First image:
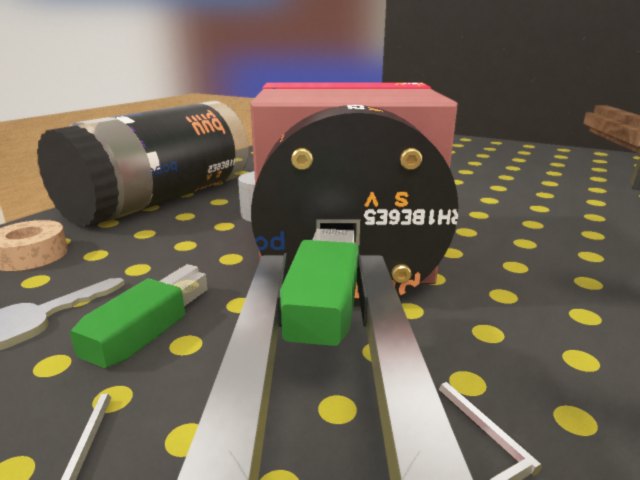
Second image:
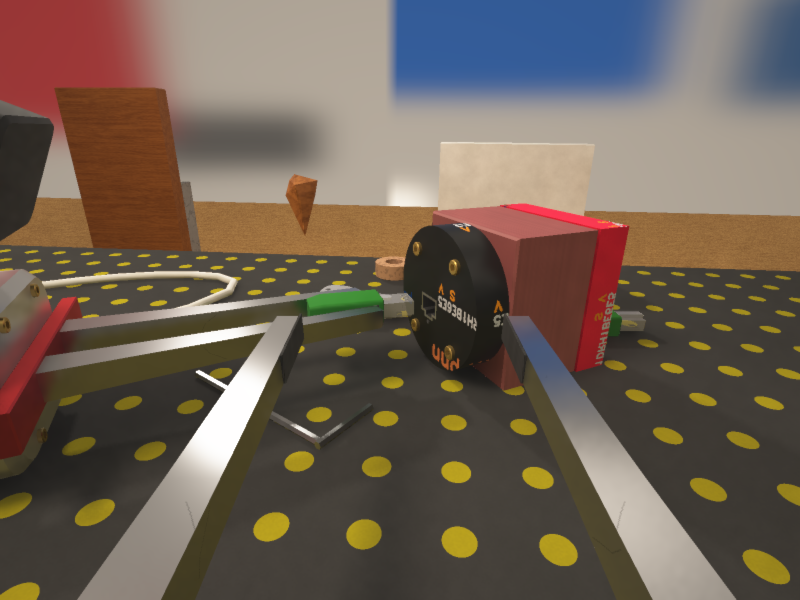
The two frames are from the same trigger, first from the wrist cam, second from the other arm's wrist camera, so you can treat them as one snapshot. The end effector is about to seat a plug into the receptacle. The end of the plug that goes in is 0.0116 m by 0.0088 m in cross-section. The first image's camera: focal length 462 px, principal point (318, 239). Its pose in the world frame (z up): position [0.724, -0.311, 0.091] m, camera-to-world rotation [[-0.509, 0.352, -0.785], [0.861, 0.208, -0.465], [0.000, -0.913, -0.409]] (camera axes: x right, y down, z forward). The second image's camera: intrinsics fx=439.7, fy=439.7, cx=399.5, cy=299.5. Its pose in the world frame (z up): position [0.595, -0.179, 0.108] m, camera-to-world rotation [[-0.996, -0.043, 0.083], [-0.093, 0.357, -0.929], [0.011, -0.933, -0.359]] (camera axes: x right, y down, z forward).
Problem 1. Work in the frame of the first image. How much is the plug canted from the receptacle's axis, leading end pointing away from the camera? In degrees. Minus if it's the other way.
1.3

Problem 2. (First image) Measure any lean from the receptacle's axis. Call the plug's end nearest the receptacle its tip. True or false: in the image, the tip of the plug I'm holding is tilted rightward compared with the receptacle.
True

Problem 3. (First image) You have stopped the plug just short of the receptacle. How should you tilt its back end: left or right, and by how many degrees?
Right, 8.3°

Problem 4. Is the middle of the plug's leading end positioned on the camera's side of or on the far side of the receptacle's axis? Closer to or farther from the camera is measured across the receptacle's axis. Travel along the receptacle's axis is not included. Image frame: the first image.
Camera's side

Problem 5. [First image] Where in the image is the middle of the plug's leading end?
(335, 239)

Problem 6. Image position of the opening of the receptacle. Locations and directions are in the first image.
(338, 232)

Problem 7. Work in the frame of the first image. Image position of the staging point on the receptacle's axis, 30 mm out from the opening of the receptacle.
(342, 276)

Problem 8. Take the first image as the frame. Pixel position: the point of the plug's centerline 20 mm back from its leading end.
(327, 268)

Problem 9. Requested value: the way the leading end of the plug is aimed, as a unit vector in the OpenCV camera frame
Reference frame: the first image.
[0.15, -0.40, 0.91]

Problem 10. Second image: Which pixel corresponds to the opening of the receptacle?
(428, 305)

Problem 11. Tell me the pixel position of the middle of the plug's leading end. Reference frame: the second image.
(410, 303)

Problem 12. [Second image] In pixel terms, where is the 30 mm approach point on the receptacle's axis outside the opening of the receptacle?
(371, 314)

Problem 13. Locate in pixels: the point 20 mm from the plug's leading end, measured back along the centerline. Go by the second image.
(369, 307)

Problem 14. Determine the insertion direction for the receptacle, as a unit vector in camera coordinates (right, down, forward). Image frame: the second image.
[0.90, -0.14, 0.40]

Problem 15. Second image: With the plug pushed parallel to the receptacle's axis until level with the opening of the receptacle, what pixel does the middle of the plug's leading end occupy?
(427, 300)

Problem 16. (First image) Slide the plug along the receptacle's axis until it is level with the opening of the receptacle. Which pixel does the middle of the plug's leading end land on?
(334, 227)
